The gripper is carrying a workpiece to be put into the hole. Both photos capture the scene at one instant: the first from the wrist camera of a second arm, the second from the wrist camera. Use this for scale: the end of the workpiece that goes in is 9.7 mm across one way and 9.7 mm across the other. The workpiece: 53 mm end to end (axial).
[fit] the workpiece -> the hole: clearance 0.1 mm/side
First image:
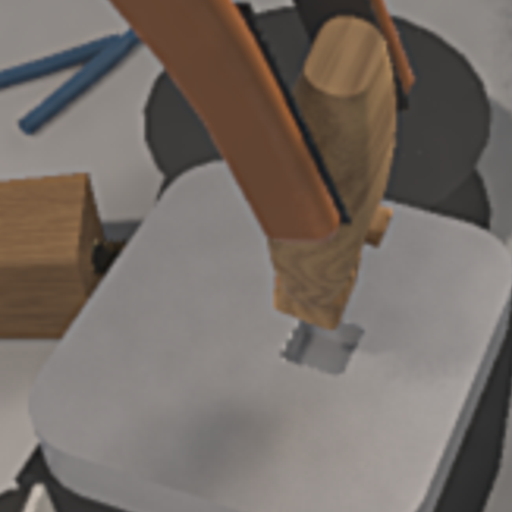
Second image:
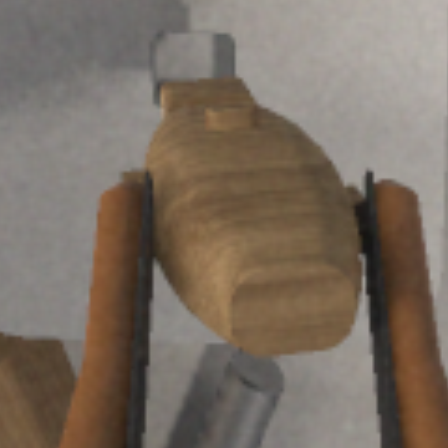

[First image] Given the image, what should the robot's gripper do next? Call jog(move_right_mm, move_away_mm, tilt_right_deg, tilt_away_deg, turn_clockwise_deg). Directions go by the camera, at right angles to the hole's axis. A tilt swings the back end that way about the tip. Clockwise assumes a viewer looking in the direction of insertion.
jog(0.7, 1.8, -5, 14, 2)
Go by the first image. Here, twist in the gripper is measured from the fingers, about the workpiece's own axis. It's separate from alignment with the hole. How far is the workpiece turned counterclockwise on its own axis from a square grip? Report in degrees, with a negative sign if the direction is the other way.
2
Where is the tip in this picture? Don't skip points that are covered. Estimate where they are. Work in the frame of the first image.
(315, 294)
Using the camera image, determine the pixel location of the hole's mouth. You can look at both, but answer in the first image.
(322, 342)
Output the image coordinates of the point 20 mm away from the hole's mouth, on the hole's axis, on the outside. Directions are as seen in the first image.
(317, 252)
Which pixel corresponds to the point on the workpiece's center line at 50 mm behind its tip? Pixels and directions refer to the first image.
(342, 72)
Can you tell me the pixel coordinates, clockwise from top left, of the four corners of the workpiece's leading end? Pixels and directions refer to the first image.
(296, 256), (356, 279), (334, 332), (273, 309)
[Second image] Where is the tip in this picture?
(203, 119)
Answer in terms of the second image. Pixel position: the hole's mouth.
(193, 71)
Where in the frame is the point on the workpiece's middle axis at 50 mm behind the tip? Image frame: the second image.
(286, 297)
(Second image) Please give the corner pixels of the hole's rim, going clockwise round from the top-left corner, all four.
(153, 33), (233, 34), (233, 109), (153, 108)
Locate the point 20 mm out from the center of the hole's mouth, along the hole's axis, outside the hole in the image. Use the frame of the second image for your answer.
(183, 149)
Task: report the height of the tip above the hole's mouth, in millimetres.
13.2 mm
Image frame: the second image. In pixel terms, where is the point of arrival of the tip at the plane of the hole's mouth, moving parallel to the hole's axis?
(208, 70)
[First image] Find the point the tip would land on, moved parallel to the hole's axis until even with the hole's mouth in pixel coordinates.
(318, 352)
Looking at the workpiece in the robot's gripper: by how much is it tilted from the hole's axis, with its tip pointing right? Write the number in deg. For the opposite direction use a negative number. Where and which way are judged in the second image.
-9
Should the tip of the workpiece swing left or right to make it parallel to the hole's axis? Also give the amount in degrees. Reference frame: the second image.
Right, 9°
